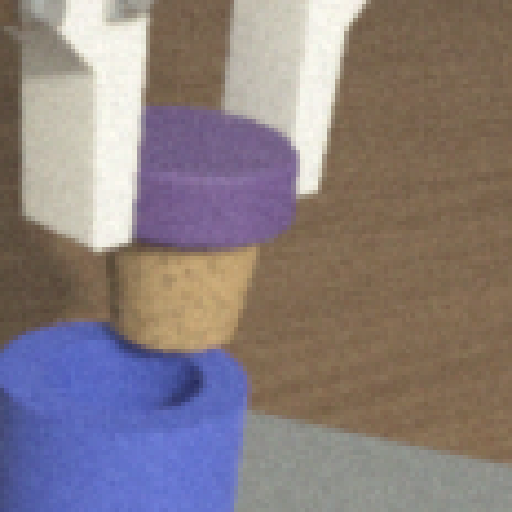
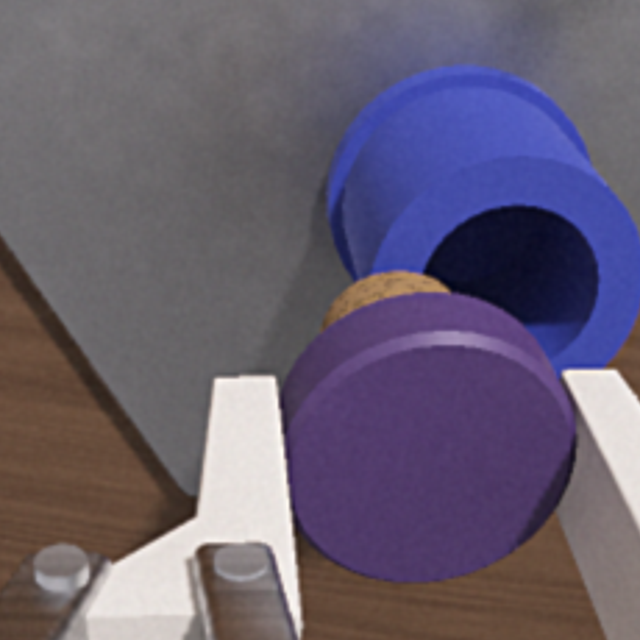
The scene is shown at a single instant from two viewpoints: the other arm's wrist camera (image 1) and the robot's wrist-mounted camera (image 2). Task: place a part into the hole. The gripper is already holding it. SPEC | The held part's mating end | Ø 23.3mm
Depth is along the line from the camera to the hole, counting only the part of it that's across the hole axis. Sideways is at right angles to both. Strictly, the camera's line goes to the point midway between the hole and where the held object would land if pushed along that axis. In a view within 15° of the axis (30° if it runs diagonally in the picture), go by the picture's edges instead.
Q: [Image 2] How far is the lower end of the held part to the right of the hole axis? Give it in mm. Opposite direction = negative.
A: -16.1
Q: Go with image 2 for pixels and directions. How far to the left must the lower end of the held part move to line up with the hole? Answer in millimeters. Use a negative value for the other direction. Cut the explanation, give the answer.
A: -16.1
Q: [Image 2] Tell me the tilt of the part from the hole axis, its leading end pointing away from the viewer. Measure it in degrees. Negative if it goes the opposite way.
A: 0
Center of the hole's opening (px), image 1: [122, 374]
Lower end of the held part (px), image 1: [173, 324]
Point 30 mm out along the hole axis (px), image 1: [139, 179]
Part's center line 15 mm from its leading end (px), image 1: [182, 232]
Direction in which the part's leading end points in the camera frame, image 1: [-0.10, 0.88, 0.46]
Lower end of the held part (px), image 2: [393, 339]
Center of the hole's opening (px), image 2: [510, 292]
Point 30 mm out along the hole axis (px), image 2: [572, 415]
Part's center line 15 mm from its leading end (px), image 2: [411, 400]
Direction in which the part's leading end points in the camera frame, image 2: [0.02, -0.46, 0.89]
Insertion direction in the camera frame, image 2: [0.02, -0.46, 0.89]
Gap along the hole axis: 2.1 mm
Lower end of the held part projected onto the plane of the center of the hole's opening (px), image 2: [391, 331]
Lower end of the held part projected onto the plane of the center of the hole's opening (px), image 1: [172, 336]
